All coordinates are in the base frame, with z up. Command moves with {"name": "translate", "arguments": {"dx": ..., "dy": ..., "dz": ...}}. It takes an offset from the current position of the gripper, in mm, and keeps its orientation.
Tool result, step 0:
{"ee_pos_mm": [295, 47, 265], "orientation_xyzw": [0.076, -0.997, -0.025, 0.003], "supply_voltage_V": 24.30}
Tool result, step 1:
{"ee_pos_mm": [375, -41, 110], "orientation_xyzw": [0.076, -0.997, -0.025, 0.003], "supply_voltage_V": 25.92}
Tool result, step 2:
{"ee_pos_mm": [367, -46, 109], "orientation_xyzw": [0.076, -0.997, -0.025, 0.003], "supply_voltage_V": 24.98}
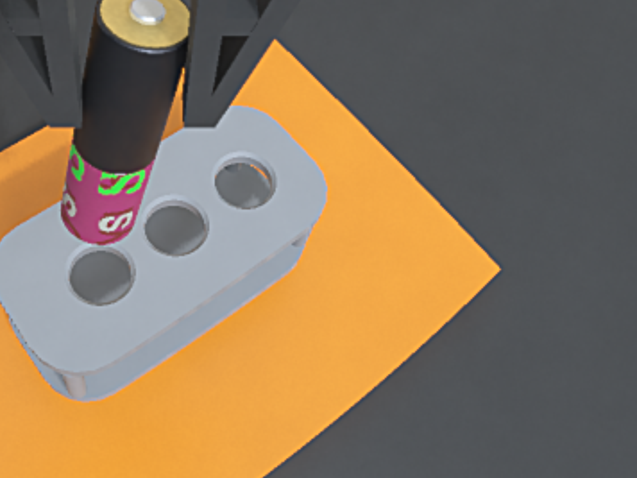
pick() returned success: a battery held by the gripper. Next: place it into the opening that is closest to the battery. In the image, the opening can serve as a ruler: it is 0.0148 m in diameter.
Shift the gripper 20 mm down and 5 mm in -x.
{"name": "translate", "arguments": {"dx": -5, "dy": 0, "dz": -20}}
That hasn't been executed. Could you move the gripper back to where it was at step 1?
{"name": "translate", "arguments": {"dx": 8, "dy": 5, "dz": 1}}
